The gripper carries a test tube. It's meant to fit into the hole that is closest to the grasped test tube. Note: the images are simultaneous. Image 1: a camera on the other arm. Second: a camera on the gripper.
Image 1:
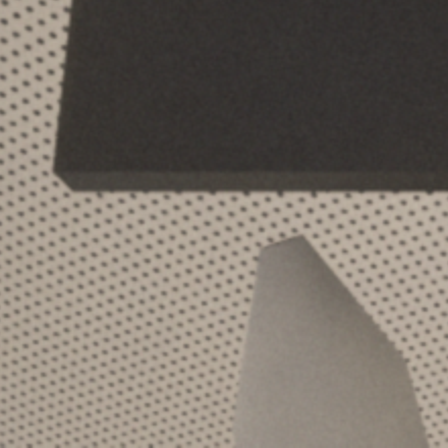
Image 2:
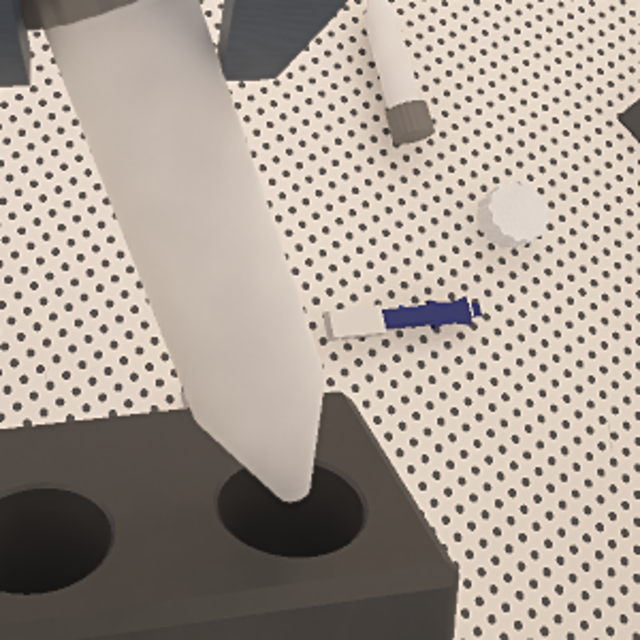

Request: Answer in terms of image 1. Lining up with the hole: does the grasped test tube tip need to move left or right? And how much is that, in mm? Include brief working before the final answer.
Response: Tip at [281, 241], hole at [290, 186]
Gap along the axis ≈ 5.1 mm
Pushed straight in, it lands at [285, 188]
Its miss has a component of 5.0 px left
Scale that way ≈ 10.54 px/mm
Offset = 5.0 / 10.54 = 0.5 mm
Answer: 0.5 mm right

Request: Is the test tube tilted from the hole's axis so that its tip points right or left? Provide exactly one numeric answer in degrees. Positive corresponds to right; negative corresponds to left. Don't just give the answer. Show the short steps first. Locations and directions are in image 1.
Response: Tip at [281, 241]
10 mm back along its center line: [308, 343]
If it were straight, that would be at [274, 350]
The difference has a component of 33.8 px right
At about 11.07 px/mm, that's 33.8 / 11.07 = 3.1 mm
Its rear end leans asin(3.1 / 10) = 18° that way, so its tip points left
Answer: -18

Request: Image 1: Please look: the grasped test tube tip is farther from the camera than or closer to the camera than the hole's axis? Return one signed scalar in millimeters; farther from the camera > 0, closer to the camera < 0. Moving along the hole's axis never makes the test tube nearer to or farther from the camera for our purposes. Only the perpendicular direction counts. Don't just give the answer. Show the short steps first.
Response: Image 1: tip at [281, 241], hole at [290, 186]
Image 2: tip at [293, 489], hole at [290, 502]
Let g be the gap along the axis, d the offset away from image 1's camera, and s the offset to the right in image 1
s ≈ -0.5 mm
In image 1 it looks 5.2 mm out along the axis: 1.0 g - 0.04 d = 5.2
In image 2 it looks 1.4 mm out along the axis: 0.78 g + 0.63 d + 0.01 s = 1.4
Solving: g = 5.0 mm, d = -4.0 mm
Answer: -4.0
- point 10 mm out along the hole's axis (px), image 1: [283, 288]
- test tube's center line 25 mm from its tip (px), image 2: [231, 317]
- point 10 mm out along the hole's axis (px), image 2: [291, 435]
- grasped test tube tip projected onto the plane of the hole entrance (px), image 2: [292, 523]

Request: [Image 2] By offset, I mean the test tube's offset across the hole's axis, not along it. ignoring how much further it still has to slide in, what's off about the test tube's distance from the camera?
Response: it's too close

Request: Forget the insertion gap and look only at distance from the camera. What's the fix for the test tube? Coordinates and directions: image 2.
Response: Move it away from the camera.
